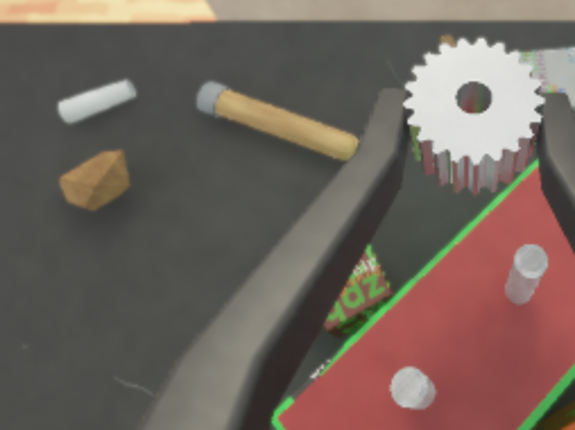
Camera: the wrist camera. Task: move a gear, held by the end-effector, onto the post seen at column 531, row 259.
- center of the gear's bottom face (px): (472, 135)
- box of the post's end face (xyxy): [519, 248, 543, 271]
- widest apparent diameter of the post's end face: 24 px
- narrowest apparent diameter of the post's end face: 23 px
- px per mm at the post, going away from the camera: 4.0
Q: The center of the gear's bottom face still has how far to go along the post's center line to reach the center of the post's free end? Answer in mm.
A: Unclear when looking along the axis: roughly 0 to 17 mm. A look from the side would help.
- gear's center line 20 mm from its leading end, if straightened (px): (473, 102)
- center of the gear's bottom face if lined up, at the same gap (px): (532, 256)
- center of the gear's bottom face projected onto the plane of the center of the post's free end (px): (472, 140)
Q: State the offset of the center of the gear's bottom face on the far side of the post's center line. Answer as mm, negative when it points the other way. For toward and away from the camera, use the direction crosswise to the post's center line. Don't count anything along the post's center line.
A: +29.1
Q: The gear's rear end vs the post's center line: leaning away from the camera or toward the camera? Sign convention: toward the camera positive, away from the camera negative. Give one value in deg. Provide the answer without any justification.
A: 0
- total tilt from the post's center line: 0 degrees
